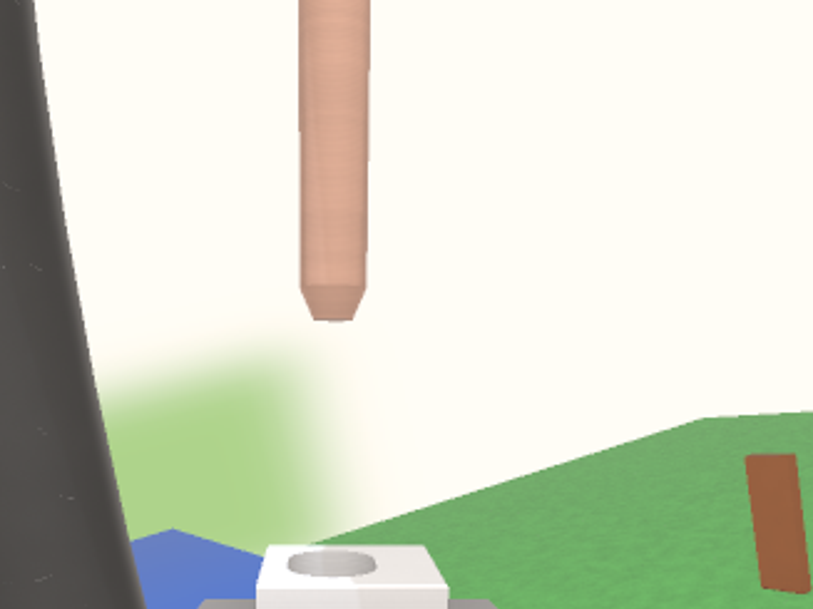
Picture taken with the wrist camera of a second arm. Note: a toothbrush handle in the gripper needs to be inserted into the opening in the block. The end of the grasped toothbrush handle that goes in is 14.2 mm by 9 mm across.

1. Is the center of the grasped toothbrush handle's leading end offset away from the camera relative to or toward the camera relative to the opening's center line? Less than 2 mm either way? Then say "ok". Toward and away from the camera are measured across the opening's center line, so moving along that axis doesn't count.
ok
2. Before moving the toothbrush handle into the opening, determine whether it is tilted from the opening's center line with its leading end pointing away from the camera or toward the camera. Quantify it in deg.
0 deg
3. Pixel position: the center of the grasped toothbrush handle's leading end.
(332, 319)
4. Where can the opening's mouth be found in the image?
(331, 563)
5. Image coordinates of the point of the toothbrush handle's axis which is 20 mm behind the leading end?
(333, 161)
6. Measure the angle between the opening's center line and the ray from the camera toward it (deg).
77 deg
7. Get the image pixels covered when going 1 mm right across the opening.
6.8
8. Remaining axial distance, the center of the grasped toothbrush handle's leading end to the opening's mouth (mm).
34 mm
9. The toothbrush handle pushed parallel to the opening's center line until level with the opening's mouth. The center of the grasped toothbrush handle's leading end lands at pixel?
(331, 563)
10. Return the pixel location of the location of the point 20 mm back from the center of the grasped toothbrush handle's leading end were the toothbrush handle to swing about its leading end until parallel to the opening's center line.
(333, 161)
